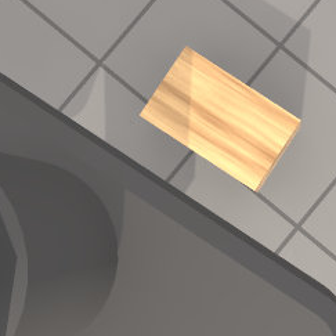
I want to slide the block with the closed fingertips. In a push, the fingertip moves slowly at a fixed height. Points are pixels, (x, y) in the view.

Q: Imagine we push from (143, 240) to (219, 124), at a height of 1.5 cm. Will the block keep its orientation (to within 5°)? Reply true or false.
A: true
